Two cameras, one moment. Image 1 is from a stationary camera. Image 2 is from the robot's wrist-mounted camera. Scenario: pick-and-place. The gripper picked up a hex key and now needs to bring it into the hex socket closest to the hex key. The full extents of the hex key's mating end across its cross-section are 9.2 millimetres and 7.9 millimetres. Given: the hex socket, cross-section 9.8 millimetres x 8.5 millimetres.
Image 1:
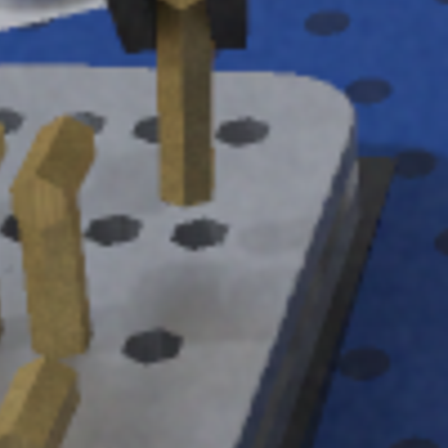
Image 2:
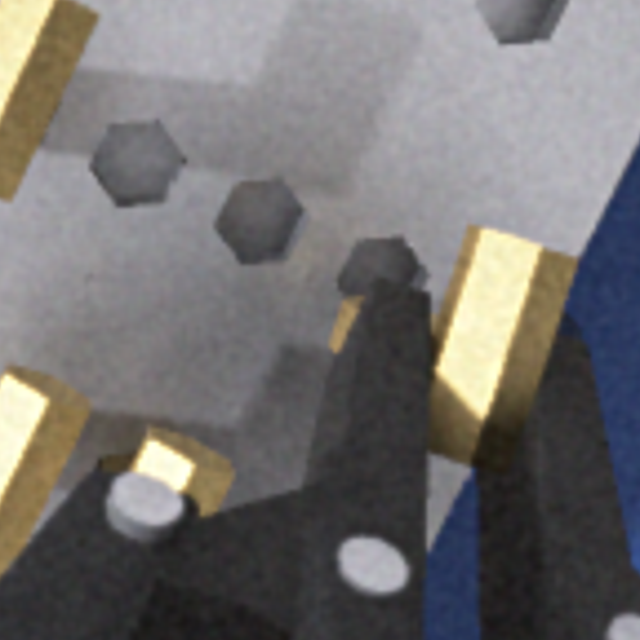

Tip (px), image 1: [187, 196]
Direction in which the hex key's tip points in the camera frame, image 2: [-0.16, -0.09, 0.98]
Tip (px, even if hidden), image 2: [373, 333]
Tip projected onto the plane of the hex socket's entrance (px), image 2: [361, 314]
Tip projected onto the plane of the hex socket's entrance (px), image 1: [191, 248]

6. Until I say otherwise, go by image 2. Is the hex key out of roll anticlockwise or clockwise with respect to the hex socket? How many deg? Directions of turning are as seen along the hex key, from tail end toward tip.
Anticlockwise, 8 degrees

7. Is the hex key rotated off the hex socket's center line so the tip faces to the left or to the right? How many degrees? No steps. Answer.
Left, 5 degrees

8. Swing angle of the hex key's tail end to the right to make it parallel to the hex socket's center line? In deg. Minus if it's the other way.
-5
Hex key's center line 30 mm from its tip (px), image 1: [184, 13]
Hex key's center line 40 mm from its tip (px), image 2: [481, 405]

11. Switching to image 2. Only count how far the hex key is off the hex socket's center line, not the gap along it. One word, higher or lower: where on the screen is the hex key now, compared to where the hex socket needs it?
lower
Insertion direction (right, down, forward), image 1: [0.06, 0.93, 0.36]

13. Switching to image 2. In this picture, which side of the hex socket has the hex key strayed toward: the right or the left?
It has strayed toward the left.

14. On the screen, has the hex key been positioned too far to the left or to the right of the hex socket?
It has been positioned too far to the left.
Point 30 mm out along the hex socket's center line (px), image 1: [184, 61]
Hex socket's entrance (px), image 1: [199, 233]
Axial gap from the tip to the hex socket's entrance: 9 mm
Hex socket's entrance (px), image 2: [383, 278]

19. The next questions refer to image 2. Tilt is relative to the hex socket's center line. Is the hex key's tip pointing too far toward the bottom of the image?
Yes

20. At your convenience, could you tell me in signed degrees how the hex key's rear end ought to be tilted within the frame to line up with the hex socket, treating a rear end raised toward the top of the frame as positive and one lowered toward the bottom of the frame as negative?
-4°

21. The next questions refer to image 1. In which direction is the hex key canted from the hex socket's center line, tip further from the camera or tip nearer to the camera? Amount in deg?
Nearer, 5 degrees

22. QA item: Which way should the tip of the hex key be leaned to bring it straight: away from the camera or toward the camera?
The tip should be leaned 5° away from the camera.
